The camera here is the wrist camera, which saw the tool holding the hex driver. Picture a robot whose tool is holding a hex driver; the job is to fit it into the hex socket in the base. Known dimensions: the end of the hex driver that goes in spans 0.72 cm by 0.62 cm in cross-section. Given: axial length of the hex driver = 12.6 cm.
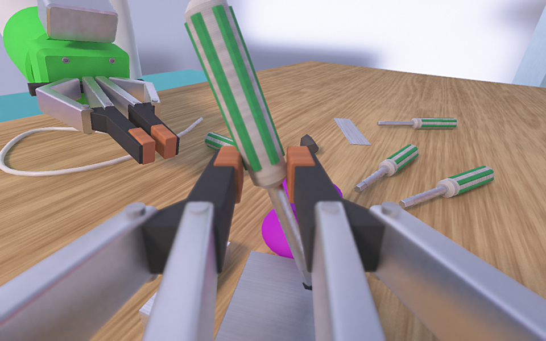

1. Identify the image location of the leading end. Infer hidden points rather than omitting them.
(311, 281)

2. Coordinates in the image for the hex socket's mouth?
(309, 284)

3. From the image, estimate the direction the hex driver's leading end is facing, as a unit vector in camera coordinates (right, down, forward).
[0.34, 0.89, 0.31]

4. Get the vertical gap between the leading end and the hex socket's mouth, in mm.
9.4

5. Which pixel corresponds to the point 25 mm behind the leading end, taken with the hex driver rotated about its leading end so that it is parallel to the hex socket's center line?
(317, 241)

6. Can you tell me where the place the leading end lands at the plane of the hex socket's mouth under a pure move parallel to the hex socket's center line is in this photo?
(309, 294)

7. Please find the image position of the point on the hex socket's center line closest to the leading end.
(311, 271)

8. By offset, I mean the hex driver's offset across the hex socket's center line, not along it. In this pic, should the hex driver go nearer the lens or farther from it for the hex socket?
Farther

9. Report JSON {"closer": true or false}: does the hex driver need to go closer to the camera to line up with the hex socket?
{"closer": false}

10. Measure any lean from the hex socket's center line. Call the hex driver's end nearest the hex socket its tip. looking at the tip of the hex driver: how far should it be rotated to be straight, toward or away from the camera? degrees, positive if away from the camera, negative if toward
+2°

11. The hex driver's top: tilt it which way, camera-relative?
Toward the camera.

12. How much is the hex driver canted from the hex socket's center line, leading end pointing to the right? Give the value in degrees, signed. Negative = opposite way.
24

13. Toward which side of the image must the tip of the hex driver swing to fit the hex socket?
Left

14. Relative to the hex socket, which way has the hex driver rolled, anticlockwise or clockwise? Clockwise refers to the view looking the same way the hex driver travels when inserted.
anticlockwise

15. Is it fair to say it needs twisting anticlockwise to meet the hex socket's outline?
No
